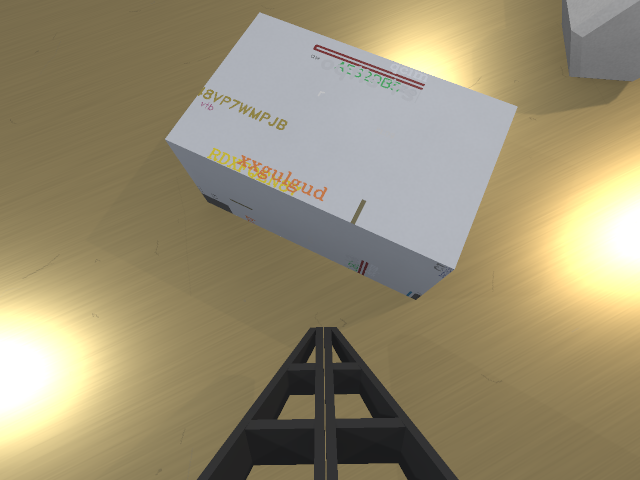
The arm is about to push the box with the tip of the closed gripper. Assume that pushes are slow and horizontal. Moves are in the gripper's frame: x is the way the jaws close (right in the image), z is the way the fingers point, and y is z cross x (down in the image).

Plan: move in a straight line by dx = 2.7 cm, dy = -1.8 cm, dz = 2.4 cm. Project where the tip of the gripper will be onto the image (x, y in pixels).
(420, 217)

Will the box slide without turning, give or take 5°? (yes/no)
no

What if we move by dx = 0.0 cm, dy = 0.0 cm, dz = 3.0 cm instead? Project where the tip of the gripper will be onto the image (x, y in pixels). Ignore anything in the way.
(322, 259)

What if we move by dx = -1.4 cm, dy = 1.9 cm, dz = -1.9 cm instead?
(264, 457)

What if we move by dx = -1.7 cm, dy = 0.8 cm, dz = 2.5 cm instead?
(268, 290)
